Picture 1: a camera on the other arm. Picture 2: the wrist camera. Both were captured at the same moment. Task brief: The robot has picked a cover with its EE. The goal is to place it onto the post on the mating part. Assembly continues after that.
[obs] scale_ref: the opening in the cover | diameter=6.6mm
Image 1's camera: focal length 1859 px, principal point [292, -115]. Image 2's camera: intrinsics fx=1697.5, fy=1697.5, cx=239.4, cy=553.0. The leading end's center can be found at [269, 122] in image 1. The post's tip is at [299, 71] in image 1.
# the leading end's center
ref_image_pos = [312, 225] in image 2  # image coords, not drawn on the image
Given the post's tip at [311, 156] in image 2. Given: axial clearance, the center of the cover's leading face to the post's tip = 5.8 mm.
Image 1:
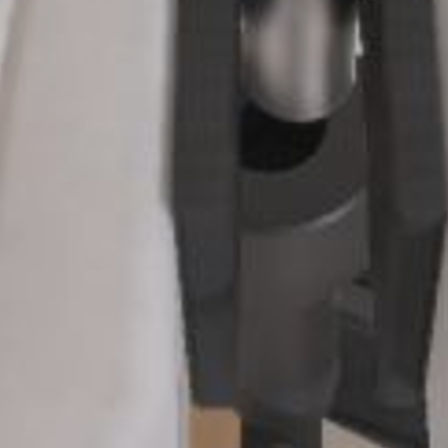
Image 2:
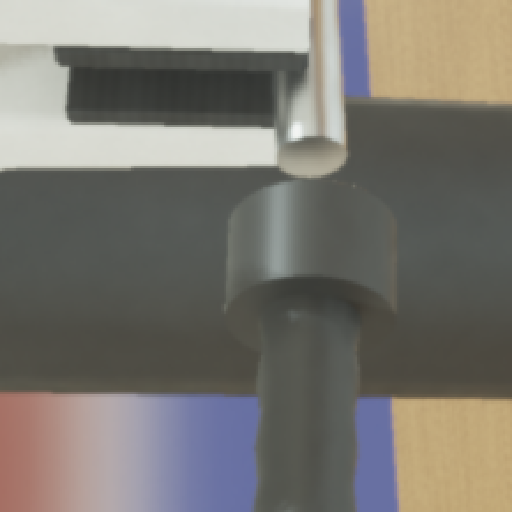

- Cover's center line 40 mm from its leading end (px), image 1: [282, 406]
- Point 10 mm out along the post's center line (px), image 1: [298, 154]
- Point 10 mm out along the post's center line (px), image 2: [316, 258]
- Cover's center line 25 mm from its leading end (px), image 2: [305, 492]
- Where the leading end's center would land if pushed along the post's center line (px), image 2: [309, 168]
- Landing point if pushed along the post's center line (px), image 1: [268, 73]
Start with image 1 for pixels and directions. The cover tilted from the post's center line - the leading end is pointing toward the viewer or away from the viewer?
Away
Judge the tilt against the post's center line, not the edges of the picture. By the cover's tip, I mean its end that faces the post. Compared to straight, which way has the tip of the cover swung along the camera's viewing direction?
Away from the camera
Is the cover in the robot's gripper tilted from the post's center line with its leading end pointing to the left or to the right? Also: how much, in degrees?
Left, 1 degree
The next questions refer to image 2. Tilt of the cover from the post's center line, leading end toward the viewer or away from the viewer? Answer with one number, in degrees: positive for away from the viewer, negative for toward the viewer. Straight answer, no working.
+1
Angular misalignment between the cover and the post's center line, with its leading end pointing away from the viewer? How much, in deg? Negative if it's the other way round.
+1
